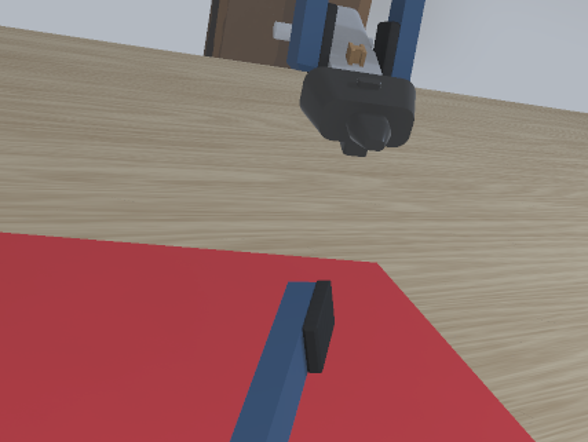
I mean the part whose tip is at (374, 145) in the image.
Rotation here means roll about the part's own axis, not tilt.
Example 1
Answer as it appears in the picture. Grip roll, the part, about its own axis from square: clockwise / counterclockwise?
Counterclockwise
